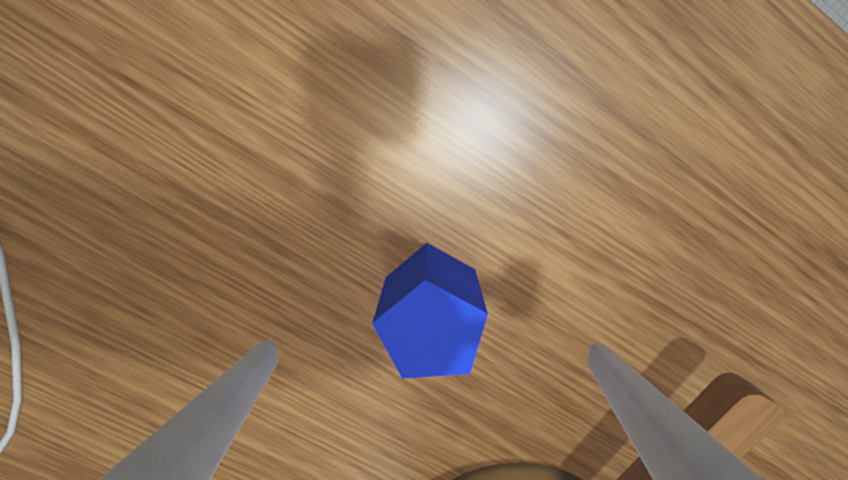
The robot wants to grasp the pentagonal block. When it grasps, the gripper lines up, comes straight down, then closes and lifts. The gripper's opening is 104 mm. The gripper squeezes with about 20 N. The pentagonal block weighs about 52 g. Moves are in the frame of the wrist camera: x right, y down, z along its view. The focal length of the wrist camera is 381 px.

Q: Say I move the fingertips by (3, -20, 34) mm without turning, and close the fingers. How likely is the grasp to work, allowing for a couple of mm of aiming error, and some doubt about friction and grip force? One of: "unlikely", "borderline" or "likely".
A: borderline
